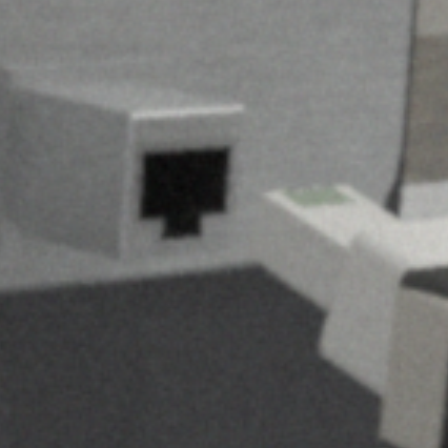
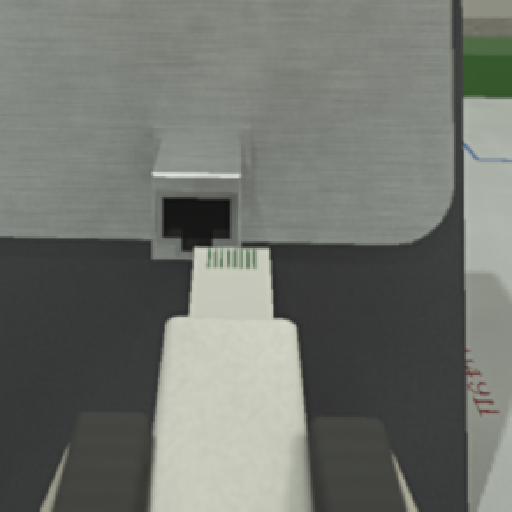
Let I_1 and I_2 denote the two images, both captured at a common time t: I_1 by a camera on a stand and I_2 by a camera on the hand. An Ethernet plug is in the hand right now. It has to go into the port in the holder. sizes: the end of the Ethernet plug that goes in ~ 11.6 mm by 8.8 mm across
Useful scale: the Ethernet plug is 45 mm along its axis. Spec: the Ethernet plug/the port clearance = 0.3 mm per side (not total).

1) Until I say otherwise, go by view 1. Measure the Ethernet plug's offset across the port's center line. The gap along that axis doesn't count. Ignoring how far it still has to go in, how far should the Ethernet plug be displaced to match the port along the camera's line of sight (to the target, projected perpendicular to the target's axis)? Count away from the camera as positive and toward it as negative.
-7 mm

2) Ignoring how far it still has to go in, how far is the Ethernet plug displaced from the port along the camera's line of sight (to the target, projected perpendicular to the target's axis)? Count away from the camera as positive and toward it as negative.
+7 mm

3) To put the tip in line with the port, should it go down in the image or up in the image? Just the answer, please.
Up

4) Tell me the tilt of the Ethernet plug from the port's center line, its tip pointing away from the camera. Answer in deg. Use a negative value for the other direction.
-4

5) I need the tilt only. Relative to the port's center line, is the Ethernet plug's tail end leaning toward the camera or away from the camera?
Away

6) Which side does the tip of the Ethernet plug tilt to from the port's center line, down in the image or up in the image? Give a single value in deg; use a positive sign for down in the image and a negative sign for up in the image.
-15
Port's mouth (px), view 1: [184, 183]
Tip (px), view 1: [295, 217]
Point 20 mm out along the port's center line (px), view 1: [324, 218]
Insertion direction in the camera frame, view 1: [-0.78, -0.18, 0.60]
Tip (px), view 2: [231, 264]
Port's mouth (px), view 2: [196, 217]
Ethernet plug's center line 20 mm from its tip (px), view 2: [230, 395]
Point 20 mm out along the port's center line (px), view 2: [188, 289]
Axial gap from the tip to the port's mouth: 10 mm
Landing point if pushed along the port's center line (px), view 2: [232, 231]
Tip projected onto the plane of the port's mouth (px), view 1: [228, 200]
